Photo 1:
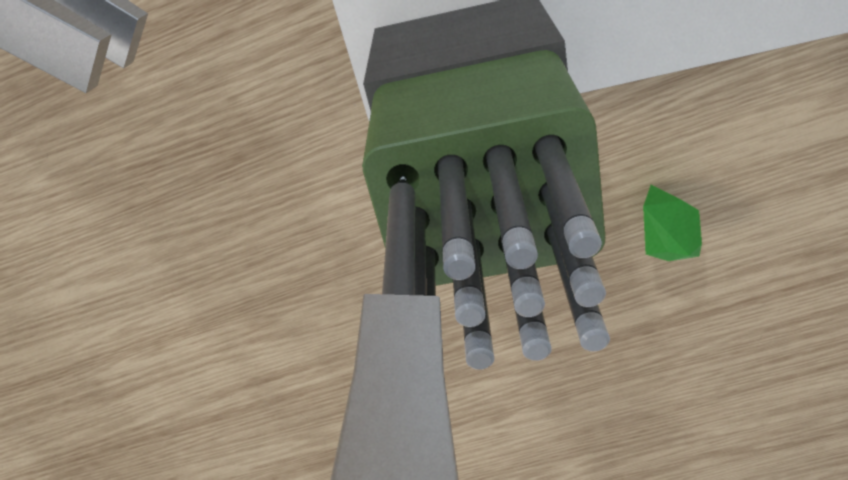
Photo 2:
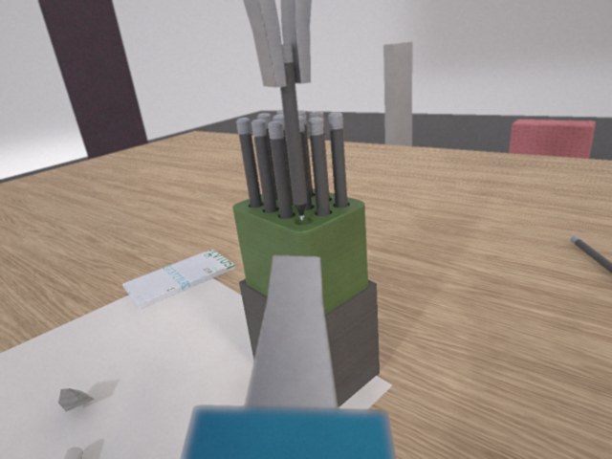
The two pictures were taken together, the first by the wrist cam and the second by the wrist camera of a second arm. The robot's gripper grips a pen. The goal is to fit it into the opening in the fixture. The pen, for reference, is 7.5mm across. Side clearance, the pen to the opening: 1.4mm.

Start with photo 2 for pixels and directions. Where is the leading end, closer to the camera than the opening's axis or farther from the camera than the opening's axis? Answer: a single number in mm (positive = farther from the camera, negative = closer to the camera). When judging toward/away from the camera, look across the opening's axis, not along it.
-0.4
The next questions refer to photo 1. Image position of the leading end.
(403, 178)
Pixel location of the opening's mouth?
(402, 179)
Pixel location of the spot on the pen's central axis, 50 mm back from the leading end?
(398, 274)
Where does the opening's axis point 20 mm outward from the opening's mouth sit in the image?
(401, 212)
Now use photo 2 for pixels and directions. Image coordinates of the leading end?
(302, 219)
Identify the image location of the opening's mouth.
(304, 221)
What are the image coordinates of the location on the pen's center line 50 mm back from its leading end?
(292, 126)
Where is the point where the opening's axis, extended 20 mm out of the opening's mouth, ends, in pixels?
(300, 186)
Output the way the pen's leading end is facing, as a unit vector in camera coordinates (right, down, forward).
[0.09, 0.91, 0.41]
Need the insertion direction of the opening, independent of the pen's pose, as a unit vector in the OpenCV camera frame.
[0.10, 0.91, 0.41]
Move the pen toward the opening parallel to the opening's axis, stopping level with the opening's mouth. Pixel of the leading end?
(302, 221)
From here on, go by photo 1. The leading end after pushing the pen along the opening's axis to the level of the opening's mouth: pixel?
(403, 176)
